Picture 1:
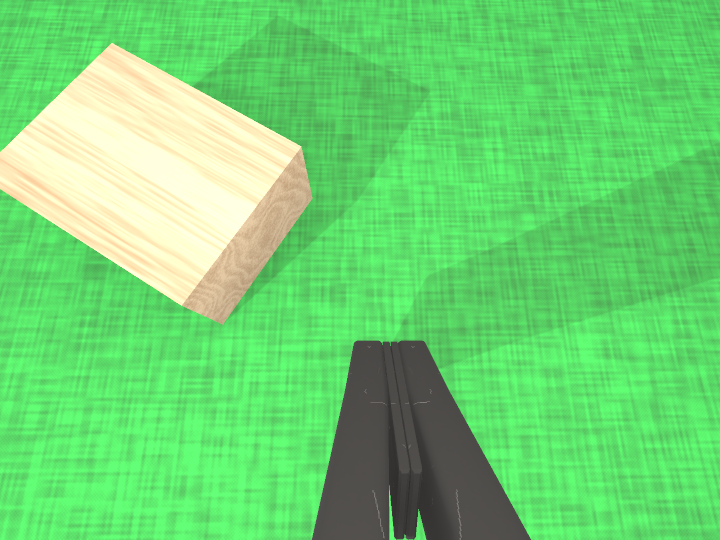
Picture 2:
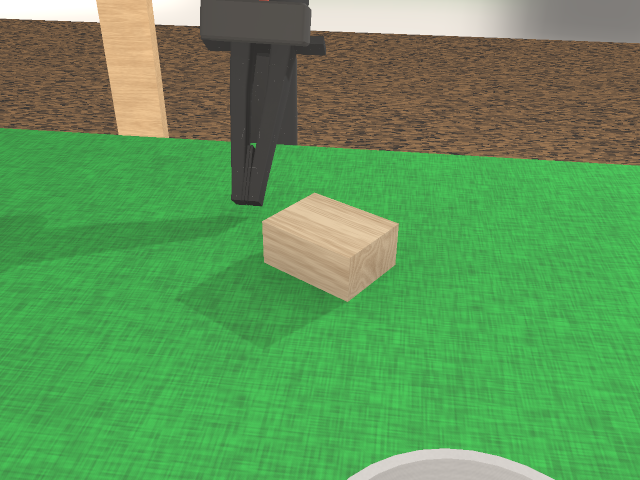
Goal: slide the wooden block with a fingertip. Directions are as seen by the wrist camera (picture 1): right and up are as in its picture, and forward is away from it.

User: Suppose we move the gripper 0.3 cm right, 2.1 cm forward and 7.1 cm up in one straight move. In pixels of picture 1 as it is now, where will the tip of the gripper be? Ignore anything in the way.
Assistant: (392, 135)

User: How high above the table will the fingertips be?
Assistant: 1.1 cm

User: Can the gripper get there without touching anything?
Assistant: Yes

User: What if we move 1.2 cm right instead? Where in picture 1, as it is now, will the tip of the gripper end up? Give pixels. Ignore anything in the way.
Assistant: (432, 368)

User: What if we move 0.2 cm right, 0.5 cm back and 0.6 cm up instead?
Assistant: (399, 349)
